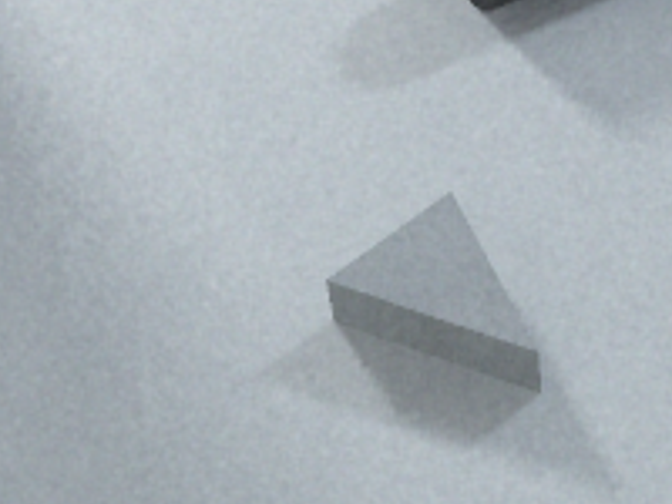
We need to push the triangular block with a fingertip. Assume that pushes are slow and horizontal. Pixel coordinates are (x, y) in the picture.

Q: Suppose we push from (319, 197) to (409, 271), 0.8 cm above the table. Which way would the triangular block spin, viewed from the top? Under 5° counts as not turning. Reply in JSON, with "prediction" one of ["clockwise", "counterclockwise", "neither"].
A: {"prediction": "neither"}
